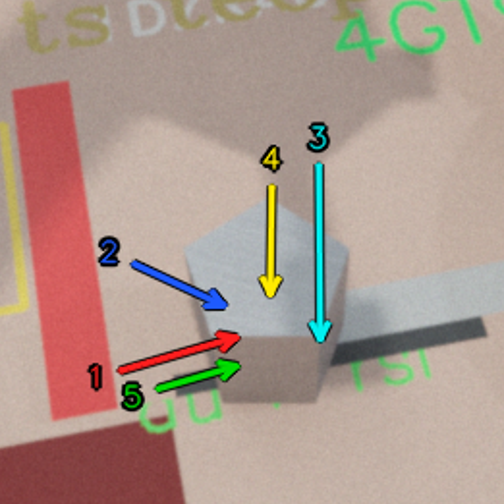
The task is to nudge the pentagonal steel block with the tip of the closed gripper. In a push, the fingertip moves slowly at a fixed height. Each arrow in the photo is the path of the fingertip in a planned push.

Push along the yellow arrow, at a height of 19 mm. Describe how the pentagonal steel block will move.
It slides along with almost no turn.
